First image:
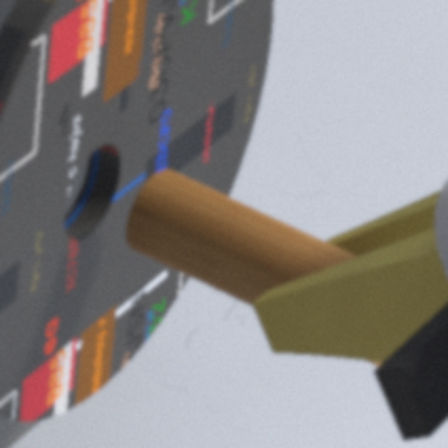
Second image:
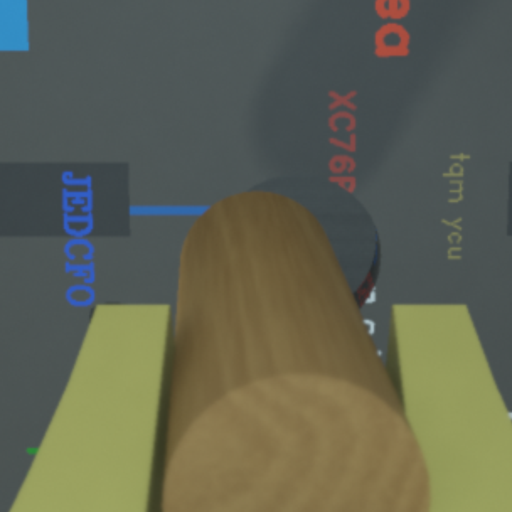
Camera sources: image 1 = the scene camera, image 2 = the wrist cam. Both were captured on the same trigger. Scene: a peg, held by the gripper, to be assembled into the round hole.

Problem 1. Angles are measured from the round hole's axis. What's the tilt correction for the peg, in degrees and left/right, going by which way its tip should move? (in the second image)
4° right
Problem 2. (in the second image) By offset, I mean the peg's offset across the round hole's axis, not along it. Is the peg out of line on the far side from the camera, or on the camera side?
On the camera side, 1.7 mm.
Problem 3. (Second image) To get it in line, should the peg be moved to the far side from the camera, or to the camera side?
To the far side from the camera, 1.7 mm.
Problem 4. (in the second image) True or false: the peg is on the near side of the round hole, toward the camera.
True
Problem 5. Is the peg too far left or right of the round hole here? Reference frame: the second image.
left
